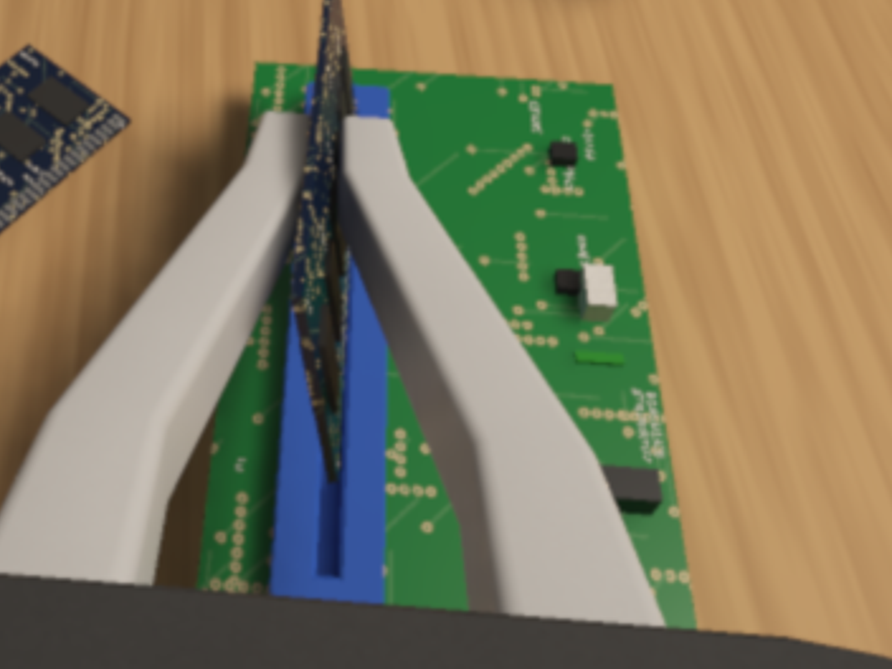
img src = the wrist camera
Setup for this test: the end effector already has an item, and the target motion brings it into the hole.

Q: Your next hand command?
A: Tilt the item's tail end 12° right and 17° closer to the camera, pivoting on its leading end. Then guide it straight in.
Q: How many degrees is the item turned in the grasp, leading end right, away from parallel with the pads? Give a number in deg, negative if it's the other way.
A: 11
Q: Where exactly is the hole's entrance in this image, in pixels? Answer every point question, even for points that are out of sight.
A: (338, 308)
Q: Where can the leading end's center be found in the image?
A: (345, 259)
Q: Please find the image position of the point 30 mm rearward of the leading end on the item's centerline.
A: (323, 123)
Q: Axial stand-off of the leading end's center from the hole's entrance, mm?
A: 19.0 mm
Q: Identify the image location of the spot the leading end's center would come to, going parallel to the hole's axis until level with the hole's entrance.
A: (339, 310)
